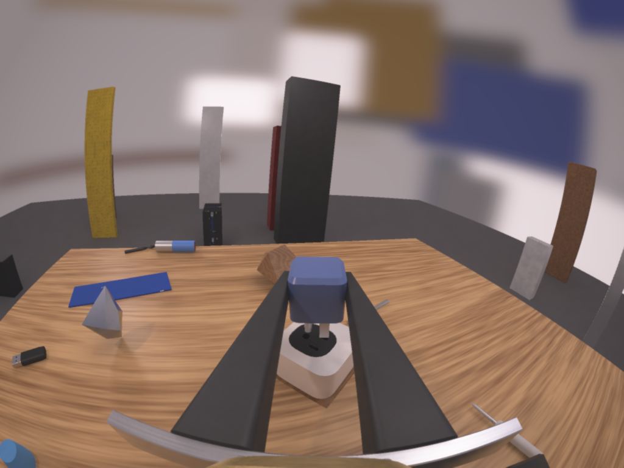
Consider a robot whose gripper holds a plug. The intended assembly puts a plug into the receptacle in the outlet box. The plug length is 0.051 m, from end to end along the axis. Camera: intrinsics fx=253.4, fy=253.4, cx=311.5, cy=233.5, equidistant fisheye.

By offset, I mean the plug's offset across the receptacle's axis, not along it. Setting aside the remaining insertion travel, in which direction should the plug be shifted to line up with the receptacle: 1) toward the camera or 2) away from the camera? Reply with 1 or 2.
2
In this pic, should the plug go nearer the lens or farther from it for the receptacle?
Farther
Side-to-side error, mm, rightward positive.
2.2 mm
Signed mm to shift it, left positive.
2.2 mm
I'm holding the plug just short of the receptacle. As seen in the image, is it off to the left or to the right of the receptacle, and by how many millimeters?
To the right, 2.2 mm
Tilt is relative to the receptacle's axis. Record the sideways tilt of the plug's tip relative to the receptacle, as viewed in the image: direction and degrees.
Right, 2°
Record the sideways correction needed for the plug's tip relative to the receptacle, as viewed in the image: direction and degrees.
Left, 2°
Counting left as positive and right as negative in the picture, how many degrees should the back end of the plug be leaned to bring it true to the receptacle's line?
-2°
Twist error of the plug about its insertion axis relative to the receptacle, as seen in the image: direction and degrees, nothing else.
counterclockwise 33°
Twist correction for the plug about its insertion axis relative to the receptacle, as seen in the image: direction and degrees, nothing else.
clockwise 33°
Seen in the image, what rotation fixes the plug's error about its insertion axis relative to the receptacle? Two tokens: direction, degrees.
clockwise 33
